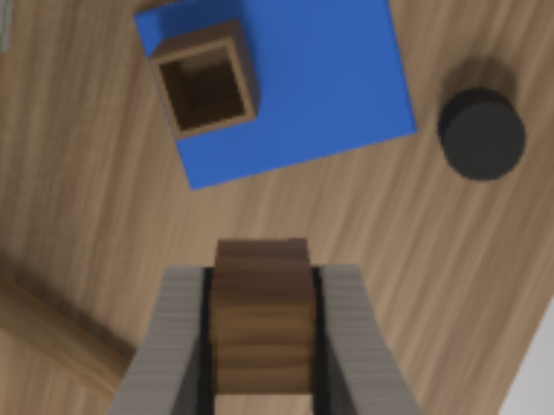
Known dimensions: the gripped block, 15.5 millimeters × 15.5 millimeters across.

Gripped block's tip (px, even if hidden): [262, 279]
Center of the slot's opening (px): [202, 89]
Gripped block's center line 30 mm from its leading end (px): [263, 346]
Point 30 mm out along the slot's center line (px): [186, 125]
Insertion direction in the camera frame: [0.06, -0.44, 0.90]
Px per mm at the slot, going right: 4.4
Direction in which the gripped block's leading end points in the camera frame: [0.00, -0.36, 0.93]
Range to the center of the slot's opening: 23.3 cm
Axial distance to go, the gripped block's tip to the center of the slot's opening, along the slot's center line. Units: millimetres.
Can't tell exactly from this far: probably 51 to 75 mm. A closer look would help.
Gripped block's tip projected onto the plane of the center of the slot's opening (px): [277, 165]
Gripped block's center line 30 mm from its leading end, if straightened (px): [251, 361]
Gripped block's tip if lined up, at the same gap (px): [161, 182]
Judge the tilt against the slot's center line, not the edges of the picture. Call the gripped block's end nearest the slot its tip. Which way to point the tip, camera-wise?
Toward the camera.
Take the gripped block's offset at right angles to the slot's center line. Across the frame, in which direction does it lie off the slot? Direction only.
right
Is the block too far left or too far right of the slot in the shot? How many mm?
Right, 21.4 mm
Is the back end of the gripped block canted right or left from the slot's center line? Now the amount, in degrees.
Right, 2°
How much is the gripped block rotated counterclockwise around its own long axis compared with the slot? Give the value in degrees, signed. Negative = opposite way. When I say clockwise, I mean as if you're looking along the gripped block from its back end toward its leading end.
-15
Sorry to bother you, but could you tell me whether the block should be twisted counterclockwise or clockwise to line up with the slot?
Counterclockwise
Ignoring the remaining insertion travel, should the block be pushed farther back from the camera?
No.
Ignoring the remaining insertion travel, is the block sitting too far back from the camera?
Yes.
